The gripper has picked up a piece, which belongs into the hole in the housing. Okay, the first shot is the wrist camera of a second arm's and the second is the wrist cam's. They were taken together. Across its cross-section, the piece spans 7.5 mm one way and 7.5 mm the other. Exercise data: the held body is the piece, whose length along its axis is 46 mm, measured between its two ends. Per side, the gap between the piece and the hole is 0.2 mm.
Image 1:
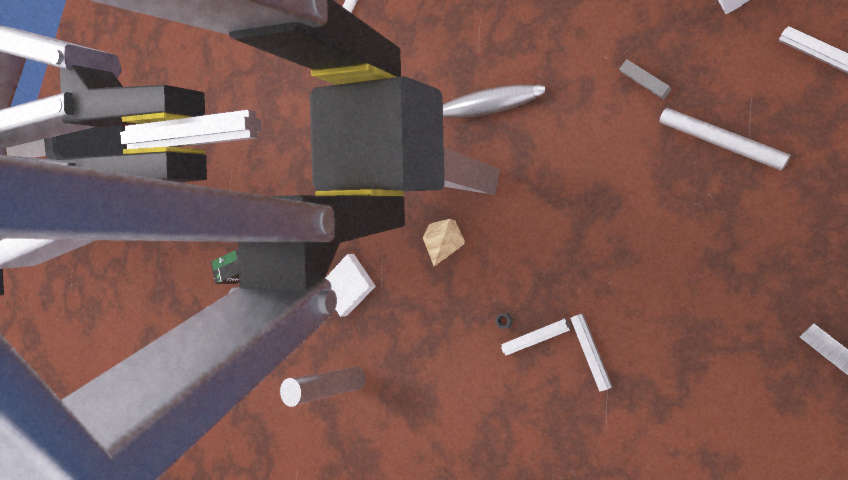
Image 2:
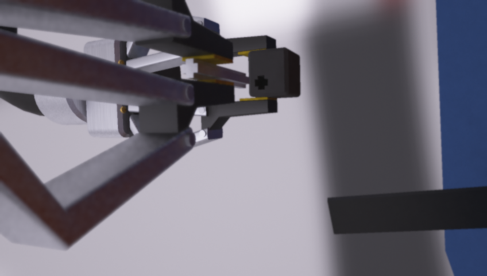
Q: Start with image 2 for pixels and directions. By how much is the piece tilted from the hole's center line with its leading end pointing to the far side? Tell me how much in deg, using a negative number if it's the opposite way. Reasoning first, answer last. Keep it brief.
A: Leading end at (243, 81)
30 mm back along its center line: (211, 73)
If it were straight, that would be at (214, 75)
The difference has a component of 3.9 px to the far side
At about 2.02 px/mm, that's 3.9 / 2.02 = 1.9 mm
Its back end leans asin(1.9 / 30) = 4° that way, so its leading end points to the near side
Answer: -4

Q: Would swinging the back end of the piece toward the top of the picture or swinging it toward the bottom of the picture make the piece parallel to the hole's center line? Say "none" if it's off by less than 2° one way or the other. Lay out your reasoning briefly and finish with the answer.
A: Leading end at (243, 81)
30 mm back along its center line: (211, 73)
If it were straight, that would be at (214, 75)
The difference has a component of 0.8 px toward the top of the picture
At about 2.33 px/mm, that's 0.8 / 2.33 = 0.3 mm
Its back end leans asin(0.3 / 30) = 1° that way, so its leading end points toward the bottom of the picture
Answer: none
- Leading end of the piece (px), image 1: (253, 124)
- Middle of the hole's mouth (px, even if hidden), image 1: (325, 121)
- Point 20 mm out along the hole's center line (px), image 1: (265, 127)
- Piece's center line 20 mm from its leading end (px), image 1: (197, 130)
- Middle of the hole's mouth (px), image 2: (261, 82)
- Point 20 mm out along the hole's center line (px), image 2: (247, 79)
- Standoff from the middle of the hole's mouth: 23.6 mm
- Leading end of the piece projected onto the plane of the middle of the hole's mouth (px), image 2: (259, 84)
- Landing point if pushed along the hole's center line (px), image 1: (323, 117)

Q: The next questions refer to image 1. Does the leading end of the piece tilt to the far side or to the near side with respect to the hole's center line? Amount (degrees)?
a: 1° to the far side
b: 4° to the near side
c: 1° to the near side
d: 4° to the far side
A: d

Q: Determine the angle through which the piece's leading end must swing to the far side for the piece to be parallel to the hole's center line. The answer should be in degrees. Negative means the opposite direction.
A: -4

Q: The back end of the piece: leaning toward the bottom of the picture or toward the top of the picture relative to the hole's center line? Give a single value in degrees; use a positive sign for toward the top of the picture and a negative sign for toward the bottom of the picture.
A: -1
